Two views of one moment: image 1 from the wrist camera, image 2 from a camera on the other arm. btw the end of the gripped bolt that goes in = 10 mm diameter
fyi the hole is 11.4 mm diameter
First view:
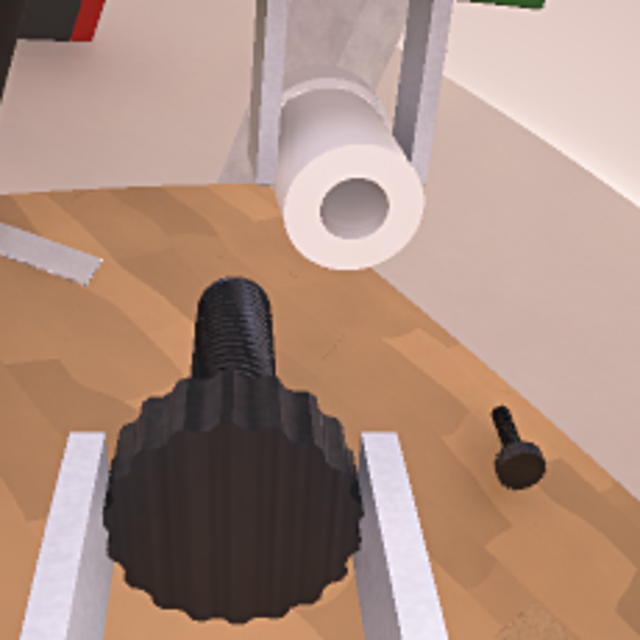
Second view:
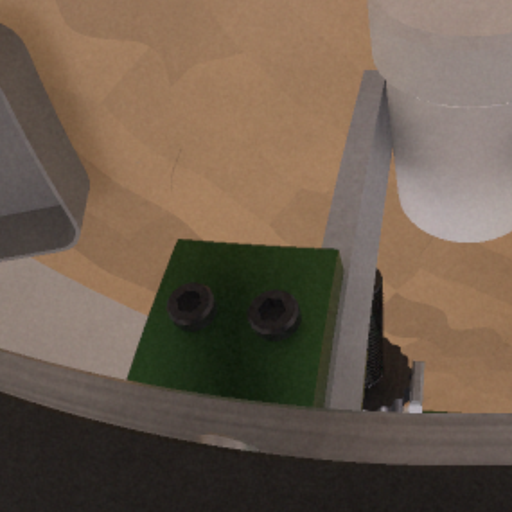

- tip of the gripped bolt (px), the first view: (234, 308)
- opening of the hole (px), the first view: (354, 209)
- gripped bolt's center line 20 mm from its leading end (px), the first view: (233, 386)
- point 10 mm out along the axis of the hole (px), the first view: (368, 238)
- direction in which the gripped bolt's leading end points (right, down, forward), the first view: [-0.07, -0.60, 0.80]
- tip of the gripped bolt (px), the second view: (359, 277)
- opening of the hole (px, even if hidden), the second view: (467, 187)
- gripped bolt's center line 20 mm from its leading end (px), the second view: (361, 333)
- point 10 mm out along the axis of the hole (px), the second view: (467, 225)
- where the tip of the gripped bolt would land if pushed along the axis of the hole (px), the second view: (336, 183)
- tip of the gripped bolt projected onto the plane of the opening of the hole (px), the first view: (216, 211)

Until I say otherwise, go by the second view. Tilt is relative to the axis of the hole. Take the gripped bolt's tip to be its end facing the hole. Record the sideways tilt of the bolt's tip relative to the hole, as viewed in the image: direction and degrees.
Right, 7°

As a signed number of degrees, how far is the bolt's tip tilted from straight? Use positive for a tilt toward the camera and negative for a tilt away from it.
-6°
